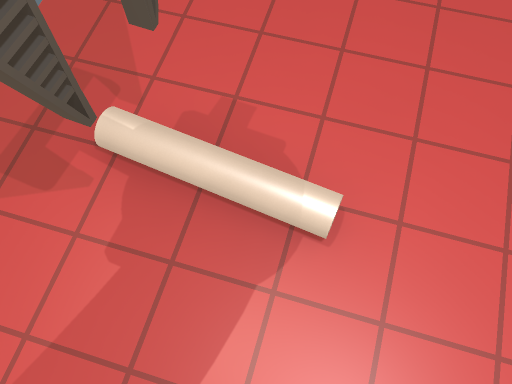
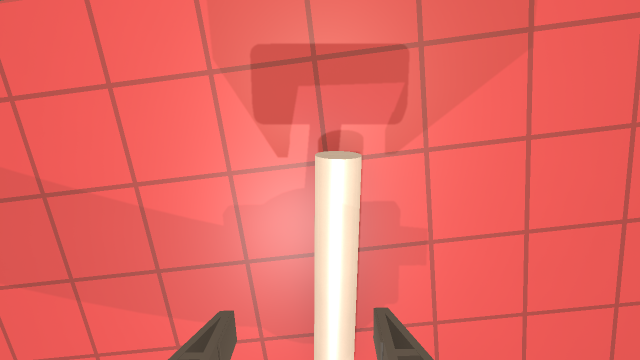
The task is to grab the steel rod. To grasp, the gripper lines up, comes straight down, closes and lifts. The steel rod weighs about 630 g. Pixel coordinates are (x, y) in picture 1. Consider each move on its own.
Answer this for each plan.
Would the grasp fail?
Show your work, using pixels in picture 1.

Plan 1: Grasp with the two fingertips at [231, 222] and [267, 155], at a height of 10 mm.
Way in: clear.
The fingers overlap it by 17 mm from their tips.
Width at the pads: 26 mm
Once gripped, the pads press on it head-on.
Weight: about 630 g
Center of mass: [215, 169], 23 mm horizontally from the middle of where it's gripped
The pads can hold that.
Answer: No.

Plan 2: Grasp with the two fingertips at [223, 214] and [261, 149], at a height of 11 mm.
Way in: clear.
The fingers overlap it by 15 mm from their tips.
Width at the pads: 26 mm
Once gripped, the pads press on it head-on.
Weight: about 630 g
Center of mass: [215, 169], 17 mm horizontally from the middle of where it's gripped
The pads can hold that.
Answer: No.
